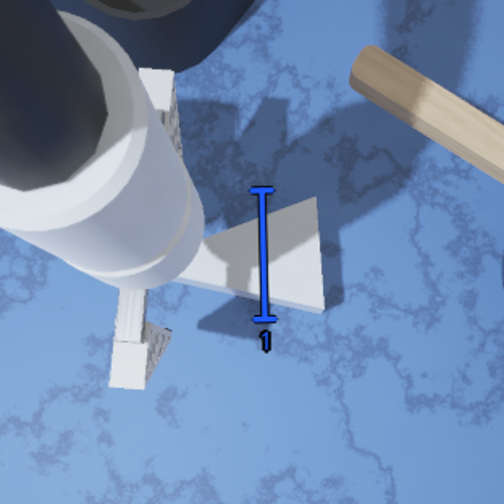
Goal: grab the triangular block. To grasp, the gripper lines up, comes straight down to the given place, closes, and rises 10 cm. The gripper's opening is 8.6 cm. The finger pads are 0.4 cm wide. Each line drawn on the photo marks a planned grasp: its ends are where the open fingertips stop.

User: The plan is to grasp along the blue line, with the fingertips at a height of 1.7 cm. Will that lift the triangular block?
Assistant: Yes
